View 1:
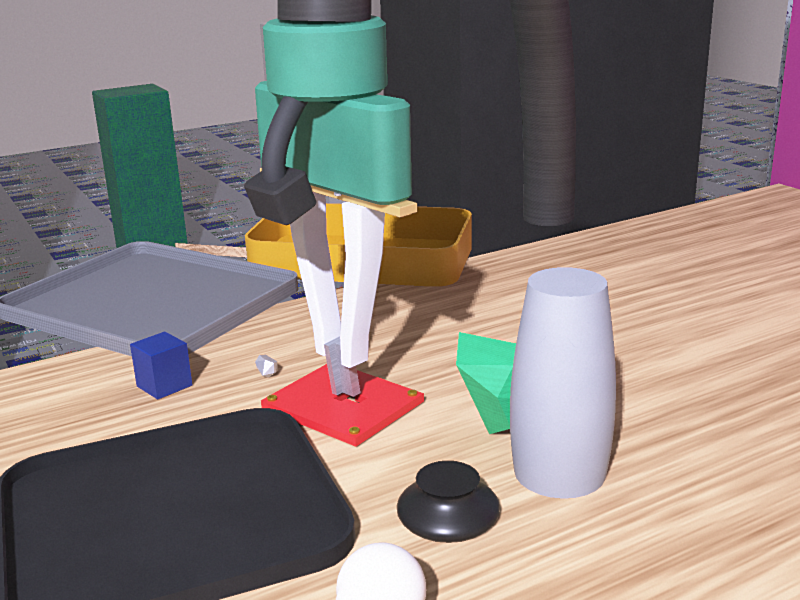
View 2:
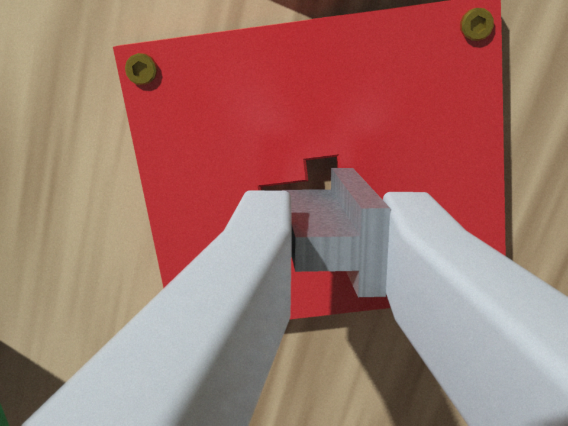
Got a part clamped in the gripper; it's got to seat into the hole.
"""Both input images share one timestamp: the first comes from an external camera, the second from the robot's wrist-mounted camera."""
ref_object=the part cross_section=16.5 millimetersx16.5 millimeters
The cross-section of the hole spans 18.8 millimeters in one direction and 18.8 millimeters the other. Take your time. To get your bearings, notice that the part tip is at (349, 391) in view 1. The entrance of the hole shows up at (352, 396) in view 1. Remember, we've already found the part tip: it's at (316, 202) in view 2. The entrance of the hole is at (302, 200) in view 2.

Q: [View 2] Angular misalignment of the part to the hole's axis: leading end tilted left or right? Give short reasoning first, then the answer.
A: Leading end at (316, 202)
30 mm back along its center line: (335, 241)
If it were straight, that would be at (323, 251)
The difference has a component of 13.2 px right
At about 5.34 px/mm, that's 13.2 / 5.34 = 2.5 mm
Its rear end leans asin(2.5 / 30) = 5° that way, so its leading end points left
So: left
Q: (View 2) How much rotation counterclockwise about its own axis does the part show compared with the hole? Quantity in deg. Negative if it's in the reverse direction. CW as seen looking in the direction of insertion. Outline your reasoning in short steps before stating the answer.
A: Across its leading end, its midline runs from (281, 203) to (351, 202)
Matched to the hole, that would run from (282, 207) to (351, 197)
So it's rolled about 8° clockwise
So: -8
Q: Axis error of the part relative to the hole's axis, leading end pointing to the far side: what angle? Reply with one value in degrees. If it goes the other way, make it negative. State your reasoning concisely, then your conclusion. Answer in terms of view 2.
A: If it were straight, the part would be seen about 18° from end-on
It's seen about 16° from end-on
Its rear end leans 18 - 16 = 2° to the near side, so its leading end points to the far side
So: 2
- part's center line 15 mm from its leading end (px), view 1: (345, 372)
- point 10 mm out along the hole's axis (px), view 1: (351, 383)
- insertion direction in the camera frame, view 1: [0.03, 0.92, 0.40]
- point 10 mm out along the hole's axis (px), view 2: (302, 213)
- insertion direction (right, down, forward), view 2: [0.01, -0.32, 0.95]
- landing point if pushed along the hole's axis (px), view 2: (316, 200)
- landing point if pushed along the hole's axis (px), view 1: (349, 394)
